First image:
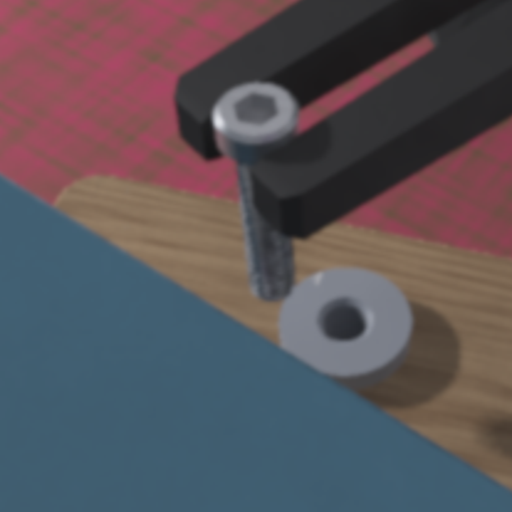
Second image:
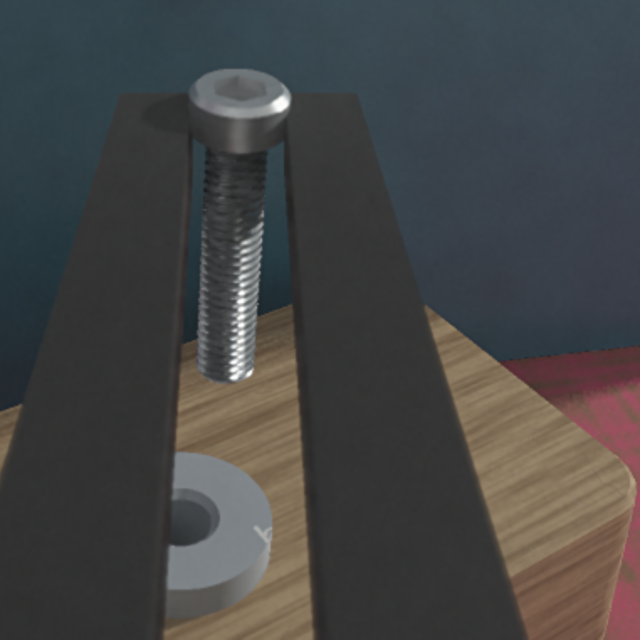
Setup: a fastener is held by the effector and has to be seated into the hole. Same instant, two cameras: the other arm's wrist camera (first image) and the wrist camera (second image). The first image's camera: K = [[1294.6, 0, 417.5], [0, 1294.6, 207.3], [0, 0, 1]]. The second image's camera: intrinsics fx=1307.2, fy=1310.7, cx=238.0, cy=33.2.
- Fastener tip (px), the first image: [272, 284]
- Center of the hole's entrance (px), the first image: [345, 319]
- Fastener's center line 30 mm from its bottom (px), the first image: [257, 118]
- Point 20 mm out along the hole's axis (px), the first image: [342, 225]
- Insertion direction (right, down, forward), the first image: [-0.03, 0.66, 0.75]
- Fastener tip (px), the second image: [224, 366]
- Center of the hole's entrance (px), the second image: [180, 516]
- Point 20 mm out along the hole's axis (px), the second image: [187, 352]
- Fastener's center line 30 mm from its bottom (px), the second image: [239, 103]
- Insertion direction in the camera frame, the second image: [-0.05, 0.91, 0.41]
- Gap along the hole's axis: 11.6 mm
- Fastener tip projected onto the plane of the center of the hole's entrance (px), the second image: [220, 456]
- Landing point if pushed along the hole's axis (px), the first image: [277, 337]
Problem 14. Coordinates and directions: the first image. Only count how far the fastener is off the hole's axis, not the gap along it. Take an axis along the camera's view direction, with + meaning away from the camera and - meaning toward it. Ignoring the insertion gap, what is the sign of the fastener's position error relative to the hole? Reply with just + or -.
-
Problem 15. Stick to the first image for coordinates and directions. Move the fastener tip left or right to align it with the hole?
Right
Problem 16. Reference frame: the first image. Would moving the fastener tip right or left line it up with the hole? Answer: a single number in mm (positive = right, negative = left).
9.2
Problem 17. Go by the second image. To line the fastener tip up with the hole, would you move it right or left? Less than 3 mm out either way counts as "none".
Left
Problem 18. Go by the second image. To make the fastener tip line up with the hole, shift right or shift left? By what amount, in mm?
Left, 3.7 mm
